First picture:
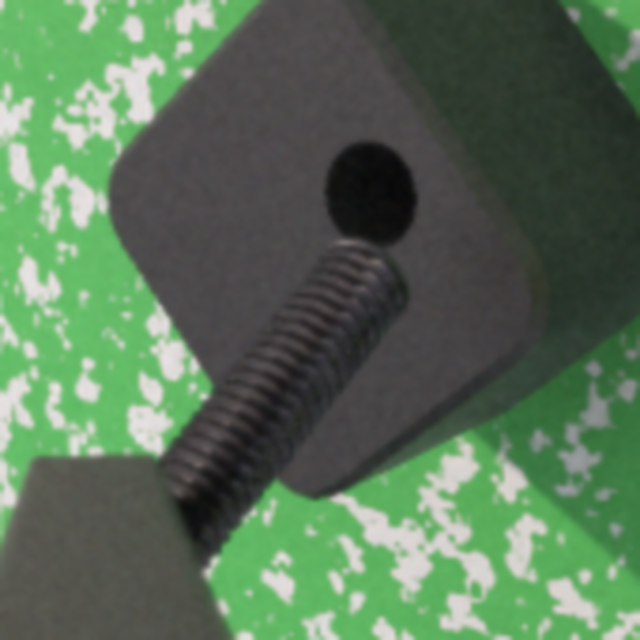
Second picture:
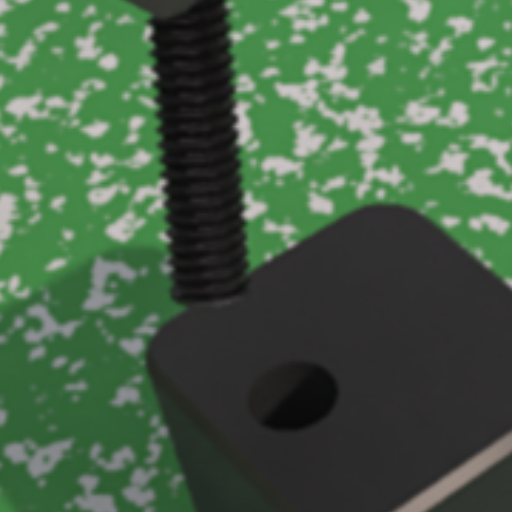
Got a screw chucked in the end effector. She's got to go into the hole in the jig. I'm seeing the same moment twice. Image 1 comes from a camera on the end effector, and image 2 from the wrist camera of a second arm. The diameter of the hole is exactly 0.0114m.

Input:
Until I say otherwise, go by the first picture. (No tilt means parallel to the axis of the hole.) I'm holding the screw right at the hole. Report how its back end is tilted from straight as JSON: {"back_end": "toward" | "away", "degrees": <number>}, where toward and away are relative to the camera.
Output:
{"back_end": "away", "degrees": 13.0}
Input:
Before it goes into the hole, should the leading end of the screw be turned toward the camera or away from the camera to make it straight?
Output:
away
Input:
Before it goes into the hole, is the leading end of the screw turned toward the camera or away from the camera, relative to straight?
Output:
toward
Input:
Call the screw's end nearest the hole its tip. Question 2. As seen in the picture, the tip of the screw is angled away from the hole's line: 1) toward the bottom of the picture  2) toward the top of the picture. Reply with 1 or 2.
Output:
2
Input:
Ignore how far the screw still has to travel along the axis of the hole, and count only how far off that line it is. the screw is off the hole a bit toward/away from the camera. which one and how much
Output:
toward, 6 mm
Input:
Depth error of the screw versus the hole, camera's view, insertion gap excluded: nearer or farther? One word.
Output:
nearer
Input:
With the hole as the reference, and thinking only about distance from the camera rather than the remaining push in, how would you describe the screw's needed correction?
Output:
Further from the camera
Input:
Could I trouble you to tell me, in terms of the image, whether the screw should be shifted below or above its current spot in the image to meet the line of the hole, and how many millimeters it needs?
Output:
Above, 7 mm
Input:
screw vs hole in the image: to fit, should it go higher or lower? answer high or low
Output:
high
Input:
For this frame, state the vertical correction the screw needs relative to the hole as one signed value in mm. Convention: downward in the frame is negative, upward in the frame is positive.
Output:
+7 mm
